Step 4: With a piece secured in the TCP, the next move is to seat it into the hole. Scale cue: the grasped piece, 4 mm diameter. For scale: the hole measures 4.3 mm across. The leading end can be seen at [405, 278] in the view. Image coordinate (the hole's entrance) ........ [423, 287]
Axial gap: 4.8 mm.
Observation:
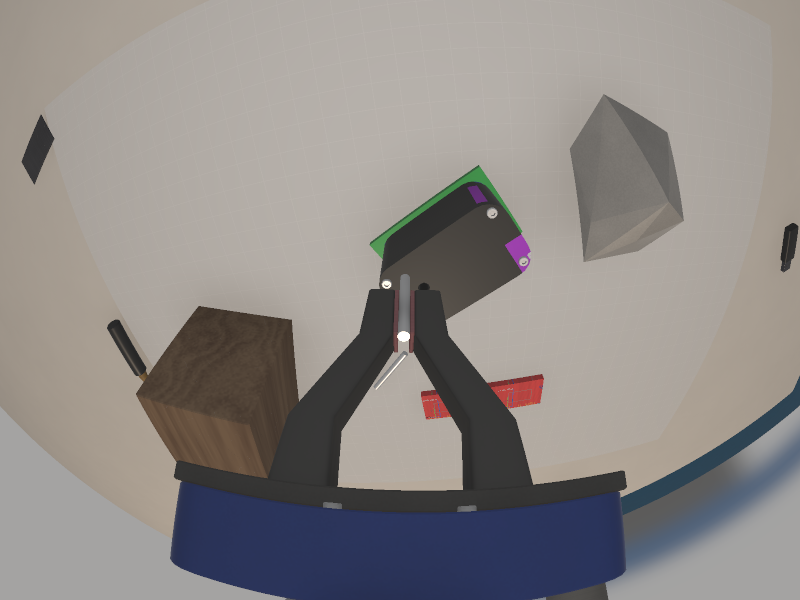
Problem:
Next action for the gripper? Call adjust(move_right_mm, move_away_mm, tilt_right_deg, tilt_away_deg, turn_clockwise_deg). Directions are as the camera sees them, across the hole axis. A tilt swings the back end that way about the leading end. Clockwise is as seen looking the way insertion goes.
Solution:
adjust(8.0, 7.9, 0, 2, 0)
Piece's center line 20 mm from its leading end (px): [404, 303]
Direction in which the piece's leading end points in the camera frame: [0.02, -0.52, 0.85]
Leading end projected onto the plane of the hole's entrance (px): [405, 272]
